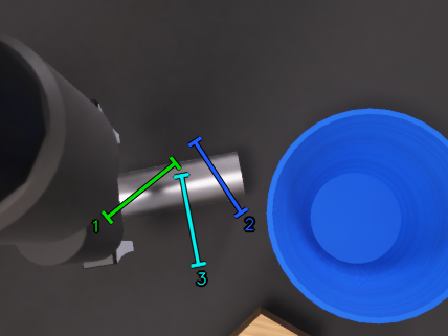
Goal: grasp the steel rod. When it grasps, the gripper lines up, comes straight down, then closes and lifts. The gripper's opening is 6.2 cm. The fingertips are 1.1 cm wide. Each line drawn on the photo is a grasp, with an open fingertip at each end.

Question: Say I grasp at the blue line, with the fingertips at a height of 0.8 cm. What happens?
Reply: It swings in the fingers, since they grip too far from its center of mass.
